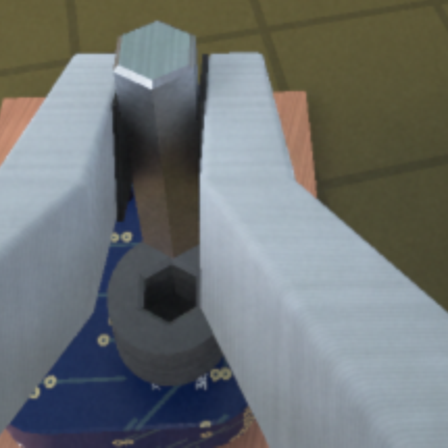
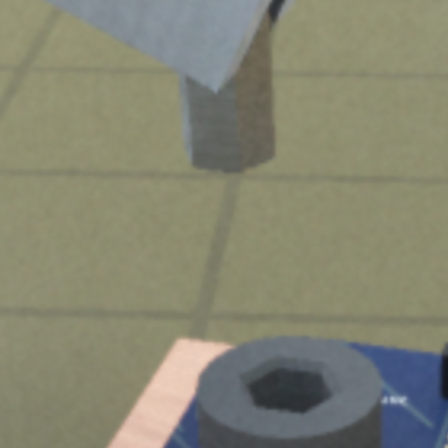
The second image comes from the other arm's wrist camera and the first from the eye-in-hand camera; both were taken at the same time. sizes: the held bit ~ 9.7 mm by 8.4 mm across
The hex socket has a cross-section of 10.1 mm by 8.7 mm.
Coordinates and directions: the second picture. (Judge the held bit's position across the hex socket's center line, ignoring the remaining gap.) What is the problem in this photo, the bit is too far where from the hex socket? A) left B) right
A

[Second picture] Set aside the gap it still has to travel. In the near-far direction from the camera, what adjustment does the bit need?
Move it farther from the camera.

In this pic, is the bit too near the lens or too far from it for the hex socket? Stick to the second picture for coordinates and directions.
Too near
